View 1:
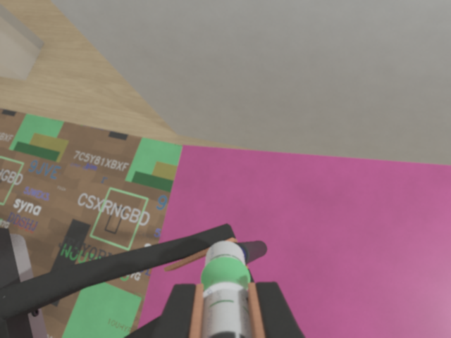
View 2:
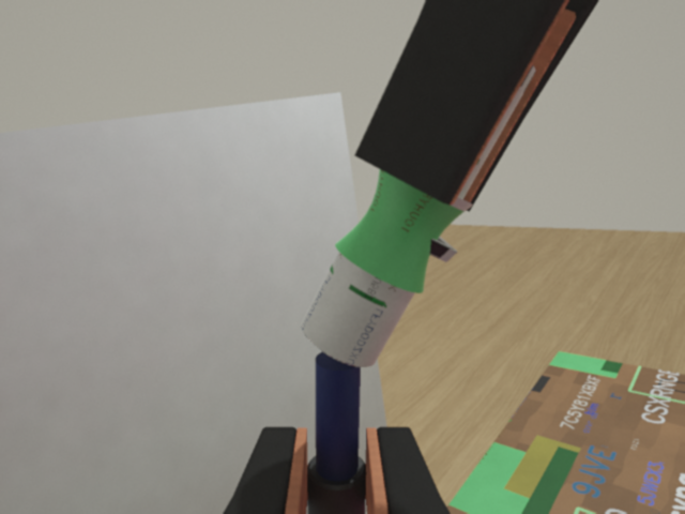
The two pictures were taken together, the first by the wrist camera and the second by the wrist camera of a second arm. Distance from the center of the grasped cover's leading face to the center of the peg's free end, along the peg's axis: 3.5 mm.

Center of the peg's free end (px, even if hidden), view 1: [226, 258]
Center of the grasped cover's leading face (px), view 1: [224, 258]
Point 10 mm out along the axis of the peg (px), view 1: [221, 259]
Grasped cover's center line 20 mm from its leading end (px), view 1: [225, 284]
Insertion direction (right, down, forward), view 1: [0.22, 0.19, 0.96]
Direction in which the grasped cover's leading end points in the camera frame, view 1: [0.00, -0.21, 0.98]
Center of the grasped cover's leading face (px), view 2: [338, 342]
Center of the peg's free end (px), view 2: [338, 359]
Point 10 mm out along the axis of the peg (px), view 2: [338, 310]
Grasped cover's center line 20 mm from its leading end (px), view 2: [388, 250]
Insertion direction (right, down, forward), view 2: [-0.01, 0.96, 0.29]
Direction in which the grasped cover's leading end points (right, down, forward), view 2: [-0.45, 0.86, 0.23]
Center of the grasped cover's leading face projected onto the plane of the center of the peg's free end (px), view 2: [337, 359]
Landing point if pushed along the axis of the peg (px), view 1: [226, 258]

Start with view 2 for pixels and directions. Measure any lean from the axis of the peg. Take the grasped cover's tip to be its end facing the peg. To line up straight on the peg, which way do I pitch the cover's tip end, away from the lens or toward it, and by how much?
Away from the lens, 2.4°

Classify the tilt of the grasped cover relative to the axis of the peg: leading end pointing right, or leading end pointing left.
Left

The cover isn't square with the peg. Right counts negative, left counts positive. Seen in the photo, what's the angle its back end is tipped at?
-26.2°

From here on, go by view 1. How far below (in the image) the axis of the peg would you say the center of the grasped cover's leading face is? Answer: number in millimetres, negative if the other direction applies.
0.0

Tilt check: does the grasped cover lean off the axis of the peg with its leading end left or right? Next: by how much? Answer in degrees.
12.0° left
